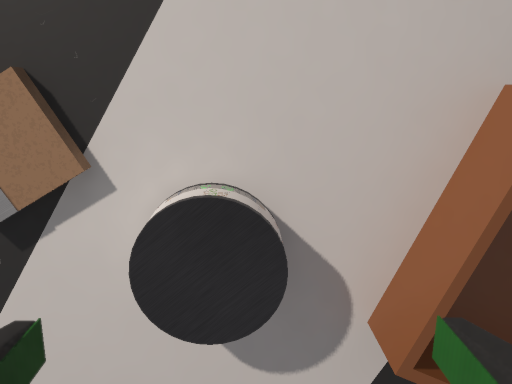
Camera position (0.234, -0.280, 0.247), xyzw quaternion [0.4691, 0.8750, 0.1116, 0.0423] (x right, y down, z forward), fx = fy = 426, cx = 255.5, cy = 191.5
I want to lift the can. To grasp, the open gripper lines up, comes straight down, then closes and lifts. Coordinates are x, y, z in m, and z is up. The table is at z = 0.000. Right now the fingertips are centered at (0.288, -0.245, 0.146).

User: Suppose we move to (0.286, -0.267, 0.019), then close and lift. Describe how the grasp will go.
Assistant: It slips out as the fingers close.
